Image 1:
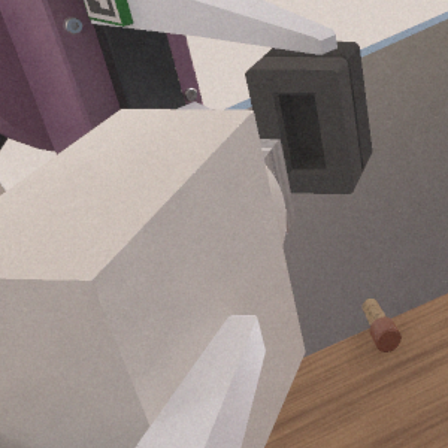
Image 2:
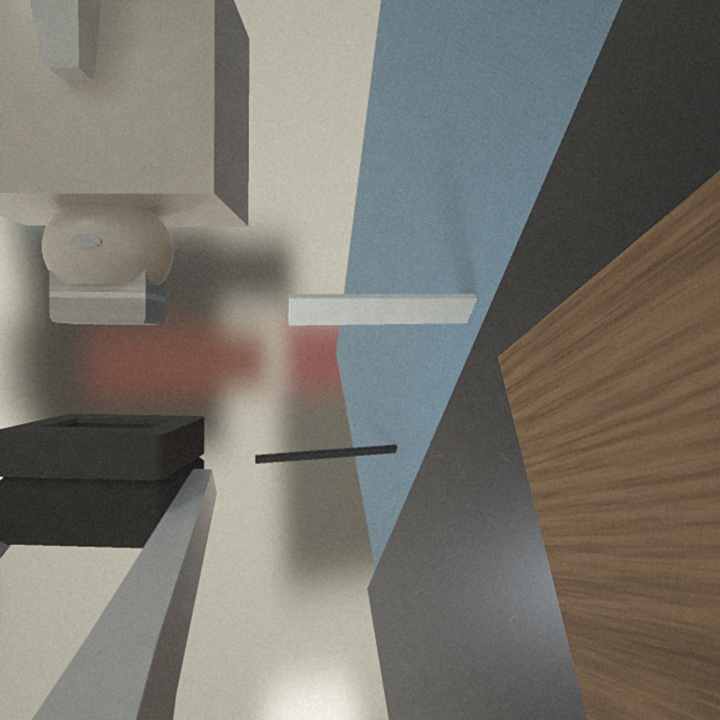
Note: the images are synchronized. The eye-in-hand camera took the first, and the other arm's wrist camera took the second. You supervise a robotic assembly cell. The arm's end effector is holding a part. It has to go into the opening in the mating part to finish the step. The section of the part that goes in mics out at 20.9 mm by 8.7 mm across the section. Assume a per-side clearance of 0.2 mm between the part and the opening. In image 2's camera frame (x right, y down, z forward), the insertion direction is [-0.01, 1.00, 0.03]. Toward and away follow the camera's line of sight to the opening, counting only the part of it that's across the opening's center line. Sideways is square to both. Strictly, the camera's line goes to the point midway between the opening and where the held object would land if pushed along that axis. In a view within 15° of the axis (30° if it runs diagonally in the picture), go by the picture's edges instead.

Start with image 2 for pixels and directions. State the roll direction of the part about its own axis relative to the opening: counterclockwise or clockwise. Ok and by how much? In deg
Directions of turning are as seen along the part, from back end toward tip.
0°

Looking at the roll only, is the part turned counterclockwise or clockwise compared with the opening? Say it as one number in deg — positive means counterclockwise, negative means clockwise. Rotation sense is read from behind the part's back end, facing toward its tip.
0

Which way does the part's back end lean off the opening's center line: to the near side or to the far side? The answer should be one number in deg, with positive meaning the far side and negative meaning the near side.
0

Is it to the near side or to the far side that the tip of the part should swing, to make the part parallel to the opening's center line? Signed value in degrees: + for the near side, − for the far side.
0
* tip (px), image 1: (270, 178)
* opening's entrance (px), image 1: (301, 134)
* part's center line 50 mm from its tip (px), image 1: (155, 336)
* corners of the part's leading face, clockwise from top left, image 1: (243, 138), (280, 139), (295, 215), (260, 215)
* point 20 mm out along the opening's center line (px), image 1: (274, 173)
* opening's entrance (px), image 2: (110, 422)
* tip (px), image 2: (109, 323)
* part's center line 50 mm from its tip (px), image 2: (108, 97)
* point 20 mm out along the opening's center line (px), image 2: (109, 334)
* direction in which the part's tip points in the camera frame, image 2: [-0.01, 1.00, 0.03]
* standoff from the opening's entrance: 22 mm
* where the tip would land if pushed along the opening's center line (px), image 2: (110, 422)
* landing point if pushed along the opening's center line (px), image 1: (301, 134)
